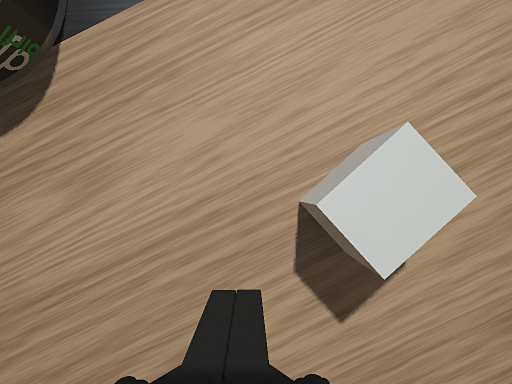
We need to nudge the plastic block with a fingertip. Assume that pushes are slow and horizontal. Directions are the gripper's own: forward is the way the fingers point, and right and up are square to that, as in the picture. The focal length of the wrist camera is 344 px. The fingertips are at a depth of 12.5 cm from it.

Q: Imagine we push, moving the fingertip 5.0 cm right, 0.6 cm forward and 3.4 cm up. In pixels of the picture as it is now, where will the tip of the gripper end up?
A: (371, 212)

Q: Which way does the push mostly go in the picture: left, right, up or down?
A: right

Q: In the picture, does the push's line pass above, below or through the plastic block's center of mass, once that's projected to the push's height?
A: Below it

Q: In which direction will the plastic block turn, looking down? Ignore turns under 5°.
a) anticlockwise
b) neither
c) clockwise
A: a

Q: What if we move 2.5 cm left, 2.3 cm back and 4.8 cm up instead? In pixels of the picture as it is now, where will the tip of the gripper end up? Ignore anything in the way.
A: (136, 192)

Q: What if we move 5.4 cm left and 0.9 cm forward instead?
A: (102, 300)

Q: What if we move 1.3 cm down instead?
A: (238, 343)

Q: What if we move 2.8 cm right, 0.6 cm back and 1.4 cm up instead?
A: (318, 280)

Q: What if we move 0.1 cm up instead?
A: (236, 307)
